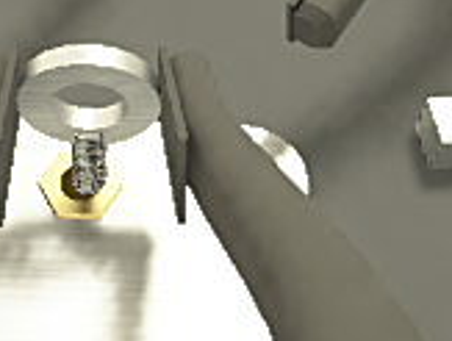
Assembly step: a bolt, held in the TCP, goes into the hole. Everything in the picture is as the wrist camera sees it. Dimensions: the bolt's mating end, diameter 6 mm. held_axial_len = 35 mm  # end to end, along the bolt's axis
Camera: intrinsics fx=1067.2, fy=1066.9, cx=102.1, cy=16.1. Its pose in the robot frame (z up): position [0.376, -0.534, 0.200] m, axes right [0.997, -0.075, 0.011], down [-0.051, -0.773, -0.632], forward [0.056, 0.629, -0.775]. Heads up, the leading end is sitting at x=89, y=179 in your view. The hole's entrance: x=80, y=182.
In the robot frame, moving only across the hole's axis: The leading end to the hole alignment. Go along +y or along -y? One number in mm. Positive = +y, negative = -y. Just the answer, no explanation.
0

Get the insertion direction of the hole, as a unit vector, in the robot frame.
[0.00, 0.00, -1.00]

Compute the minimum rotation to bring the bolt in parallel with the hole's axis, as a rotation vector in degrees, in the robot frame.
[0, 0, 0]

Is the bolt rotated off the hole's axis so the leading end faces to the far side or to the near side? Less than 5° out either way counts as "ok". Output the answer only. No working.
ok

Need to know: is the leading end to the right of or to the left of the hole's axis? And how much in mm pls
2 mm right

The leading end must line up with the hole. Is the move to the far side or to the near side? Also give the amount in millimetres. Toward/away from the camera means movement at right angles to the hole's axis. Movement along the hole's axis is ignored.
0 mm

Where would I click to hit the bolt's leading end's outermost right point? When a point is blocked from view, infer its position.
x=107, y=179

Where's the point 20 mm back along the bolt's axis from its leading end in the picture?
x=89, y=112

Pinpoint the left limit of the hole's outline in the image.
x=58, y=182

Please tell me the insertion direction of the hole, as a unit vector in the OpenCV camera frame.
[-0.01, 0.63, 0.78]

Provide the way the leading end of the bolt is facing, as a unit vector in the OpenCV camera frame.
[0.00, 0.63, 0.78]

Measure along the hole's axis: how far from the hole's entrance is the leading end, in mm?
0 mm

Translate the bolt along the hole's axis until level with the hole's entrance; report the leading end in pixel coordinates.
x=89, y=180
